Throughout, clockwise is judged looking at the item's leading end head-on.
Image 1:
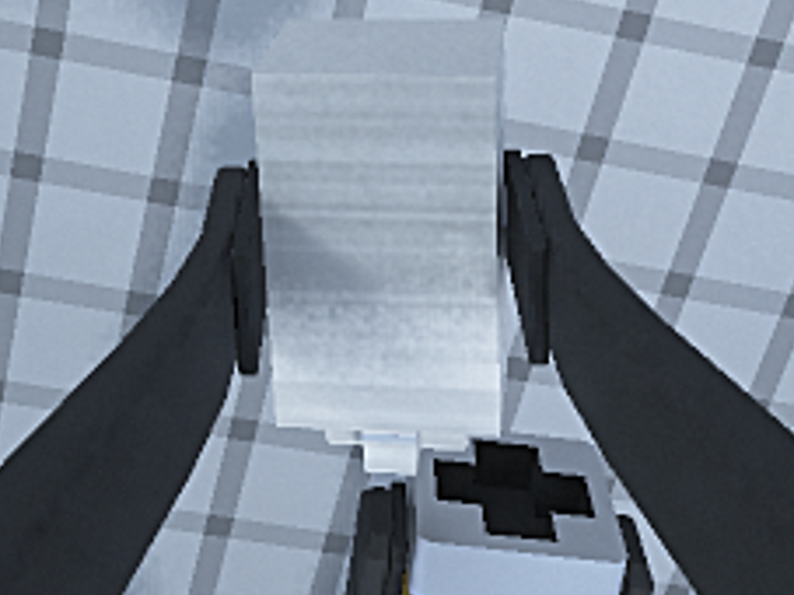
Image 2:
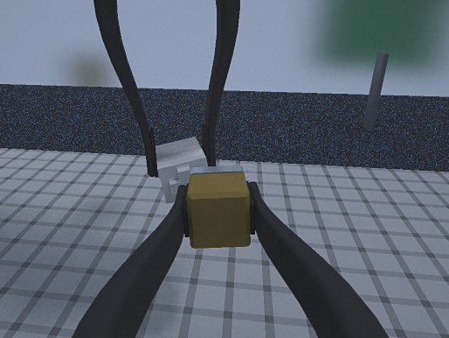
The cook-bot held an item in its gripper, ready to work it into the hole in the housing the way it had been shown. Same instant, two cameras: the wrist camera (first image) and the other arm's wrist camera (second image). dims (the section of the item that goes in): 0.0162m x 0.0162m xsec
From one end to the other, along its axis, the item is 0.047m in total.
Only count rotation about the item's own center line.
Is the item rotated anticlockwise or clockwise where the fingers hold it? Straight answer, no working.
anticlockwise
